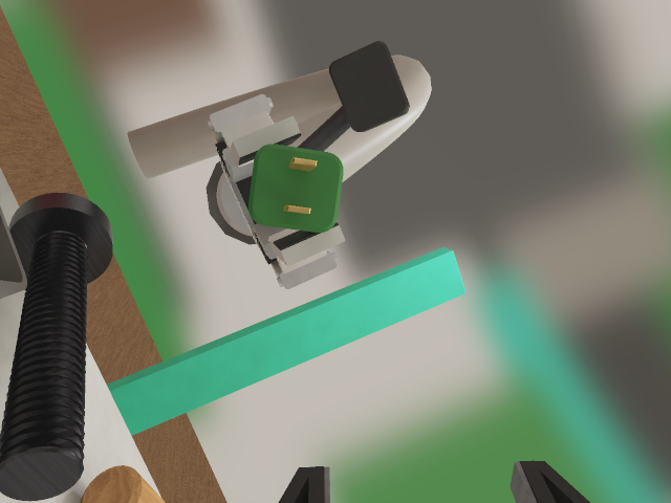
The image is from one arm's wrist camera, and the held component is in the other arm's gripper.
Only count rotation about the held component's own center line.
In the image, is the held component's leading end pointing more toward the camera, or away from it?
Toward
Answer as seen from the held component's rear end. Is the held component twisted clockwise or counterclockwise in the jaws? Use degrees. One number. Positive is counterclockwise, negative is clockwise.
+31
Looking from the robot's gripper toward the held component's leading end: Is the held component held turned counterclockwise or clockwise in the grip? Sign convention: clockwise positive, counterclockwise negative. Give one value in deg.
-31
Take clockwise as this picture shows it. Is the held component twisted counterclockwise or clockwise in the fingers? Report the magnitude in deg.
31° clockwise
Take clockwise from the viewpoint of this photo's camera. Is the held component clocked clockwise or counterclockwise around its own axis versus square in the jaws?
Clockwise
